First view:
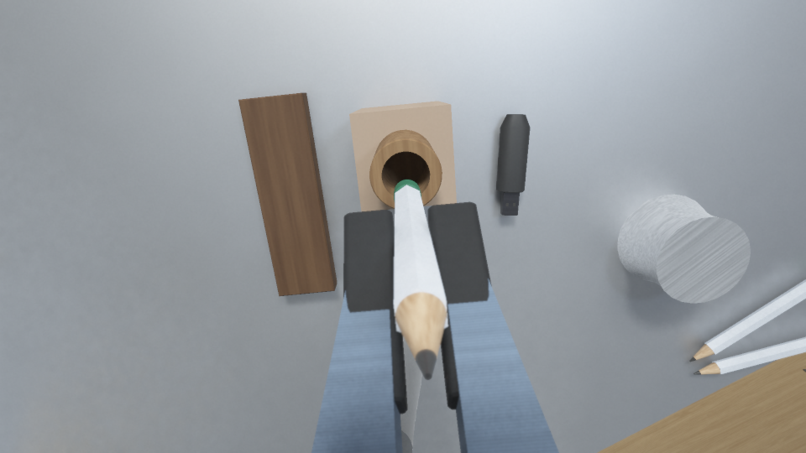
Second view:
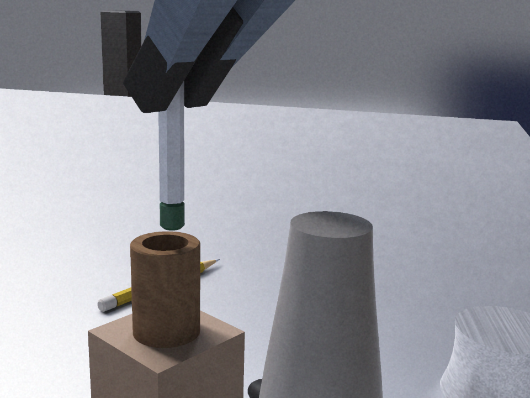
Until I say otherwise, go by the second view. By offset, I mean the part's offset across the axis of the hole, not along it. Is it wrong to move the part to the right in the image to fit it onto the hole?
Yes

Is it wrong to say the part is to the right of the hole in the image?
No

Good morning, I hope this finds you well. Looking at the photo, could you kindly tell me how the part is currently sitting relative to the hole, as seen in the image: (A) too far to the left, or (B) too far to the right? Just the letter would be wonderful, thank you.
B

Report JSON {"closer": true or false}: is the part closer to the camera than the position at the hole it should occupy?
{"closer": true}

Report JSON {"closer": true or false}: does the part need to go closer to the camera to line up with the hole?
{"closer": false}

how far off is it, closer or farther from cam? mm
closer, 3 mm
